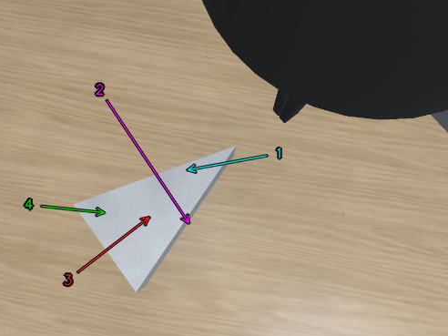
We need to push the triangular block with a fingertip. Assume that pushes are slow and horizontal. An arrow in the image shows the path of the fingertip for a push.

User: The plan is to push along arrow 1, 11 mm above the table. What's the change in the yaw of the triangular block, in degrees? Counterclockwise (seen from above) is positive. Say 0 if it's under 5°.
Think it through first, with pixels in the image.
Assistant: The push goes from (266, 155) to (187, 169).
In the image, it goes mostly left.
The center of mass is at (153, 214).
The push's line passes above the center of mass.
Pushing left, above the center of mass, turns it counterclockwise.
Answer: 27
